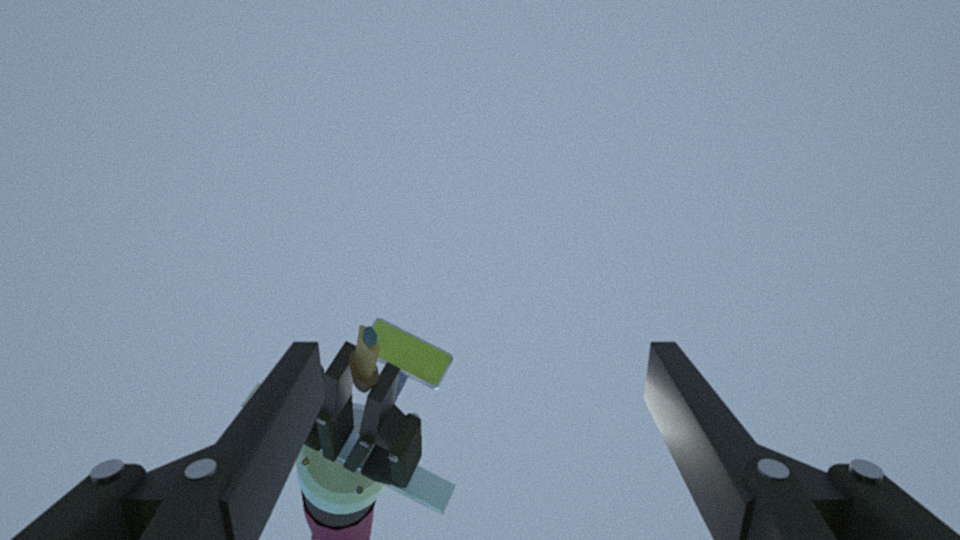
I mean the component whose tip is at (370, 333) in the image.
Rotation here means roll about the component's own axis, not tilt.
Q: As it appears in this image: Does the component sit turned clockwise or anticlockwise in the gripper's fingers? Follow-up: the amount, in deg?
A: 31° clockwise

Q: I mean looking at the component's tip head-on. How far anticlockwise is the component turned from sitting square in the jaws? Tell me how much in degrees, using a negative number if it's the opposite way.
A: -31

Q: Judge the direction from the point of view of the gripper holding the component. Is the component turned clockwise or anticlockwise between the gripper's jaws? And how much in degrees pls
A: 31° anticlockwise
